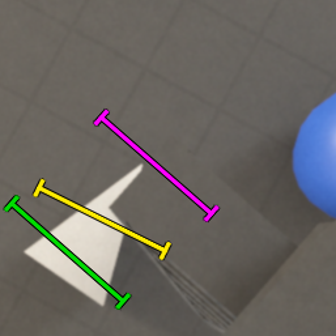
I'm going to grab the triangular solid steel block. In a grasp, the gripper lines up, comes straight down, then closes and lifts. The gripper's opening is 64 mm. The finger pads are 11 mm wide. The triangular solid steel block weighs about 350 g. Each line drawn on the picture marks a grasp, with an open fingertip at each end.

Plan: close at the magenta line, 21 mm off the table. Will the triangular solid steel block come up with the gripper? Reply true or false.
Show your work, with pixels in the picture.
Open fingertips: (101, 117) and (211, 213)
Way in: clear.
Between the pads: nothing. They close 3 mm to the side of it.
Answer: false
